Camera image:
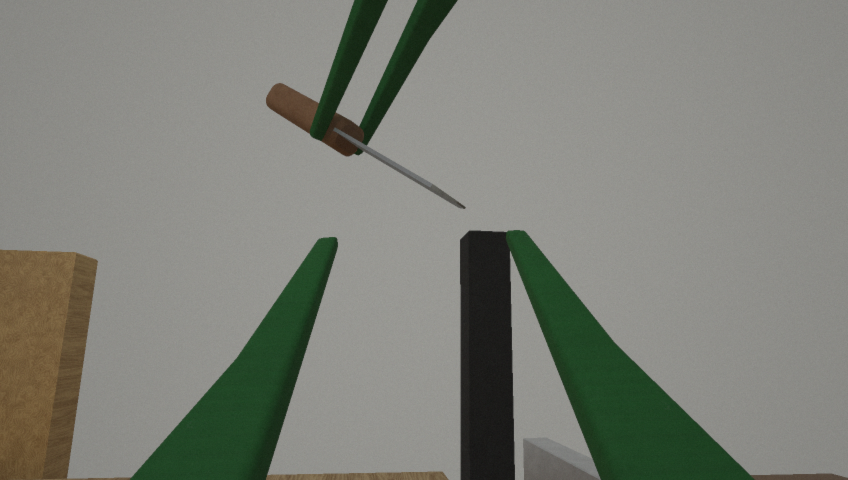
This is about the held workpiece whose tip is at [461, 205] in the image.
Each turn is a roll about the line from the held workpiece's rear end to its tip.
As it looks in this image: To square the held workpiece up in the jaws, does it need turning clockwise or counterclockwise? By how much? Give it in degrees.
counterclockwise, 10°

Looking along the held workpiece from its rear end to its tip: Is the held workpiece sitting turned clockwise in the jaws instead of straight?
no

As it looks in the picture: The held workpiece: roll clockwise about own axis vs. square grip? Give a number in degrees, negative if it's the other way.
+10
